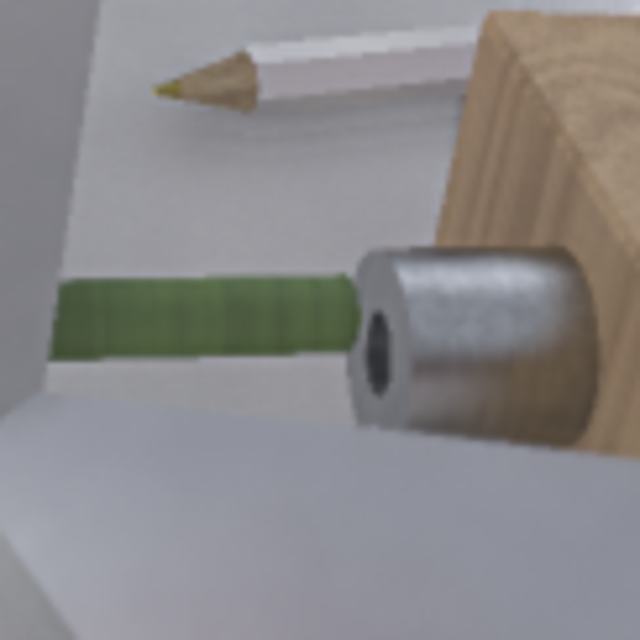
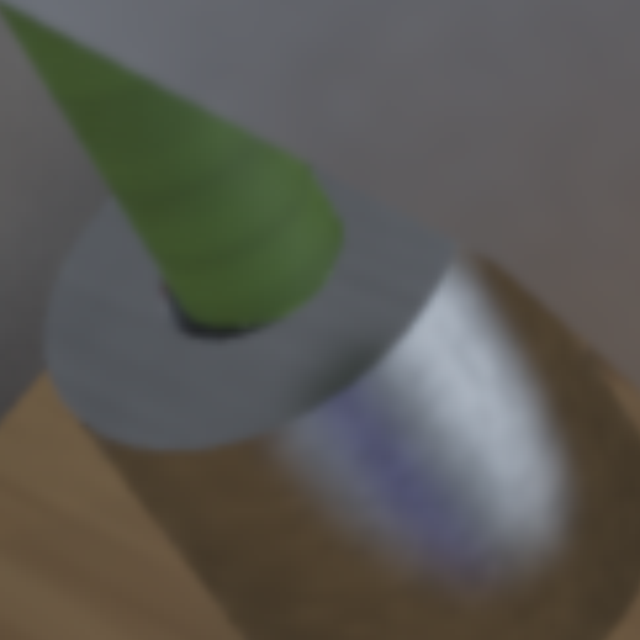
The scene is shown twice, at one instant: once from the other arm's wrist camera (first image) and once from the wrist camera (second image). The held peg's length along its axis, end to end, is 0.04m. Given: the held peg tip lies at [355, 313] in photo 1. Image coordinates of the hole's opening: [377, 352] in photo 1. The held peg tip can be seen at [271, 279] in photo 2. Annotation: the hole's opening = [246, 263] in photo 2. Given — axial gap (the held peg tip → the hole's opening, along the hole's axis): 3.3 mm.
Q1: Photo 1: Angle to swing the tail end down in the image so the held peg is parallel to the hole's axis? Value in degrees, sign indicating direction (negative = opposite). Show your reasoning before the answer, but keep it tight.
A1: Tip at [355, 313]
20 mm back along its center line: [96, 319]
If it were straight, that would be at [100, 321]
The difference has a component of 1.8 px up in the image
At about 13.32 px/mm, that's 1.8 / 13.32 = 0.1 mm
Its tail end leans asin(0.1 / 20) = 0° that way
Final answer: 0

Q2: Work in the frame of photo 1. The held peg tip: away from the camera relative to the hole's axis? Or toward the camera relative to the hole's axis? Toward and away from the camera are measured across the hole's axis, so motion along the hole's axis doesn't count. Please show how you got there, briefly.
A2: Photo 1: tip at [355, 313], hole at [377, 352]
Photo 2: tip at [271, 279], hole at [246, 263]
Let g be the gap along the axis, d the offset away from photo 1's camera, and s the offset downward in photo 1
s ≈ -3.1 mm
In photo 1 it looks 1.6 mm out along the axis: 0.95 g + 0.32 d = 1.6
In photo 2 it looks 0.4 mm across the axis (right is positive): 0.49 d - 0.87 s = 0.4
Solving: g = 3.3 mm, d = -4.7 mm
Final answer: Toward

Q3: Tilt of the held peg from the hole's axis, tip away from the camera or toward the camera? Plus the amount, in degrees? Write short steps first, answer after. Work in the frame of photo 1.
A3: If it were straight, the held peg would be seen about 72° from end-on
It's seen about 79° from end-on
Its tail end leans 79 - 72 = 7° away from the camera, so its tip points toward the camera
Final answer: 7° toward
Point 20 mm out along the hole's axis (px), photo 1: [132, 361]
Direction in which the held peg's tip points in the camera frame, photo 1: [0.98, -0.01, 0.19]
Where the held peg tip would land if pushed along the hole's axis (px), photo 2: [317, 345]
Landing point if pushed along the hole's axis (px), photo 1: [395, 312]
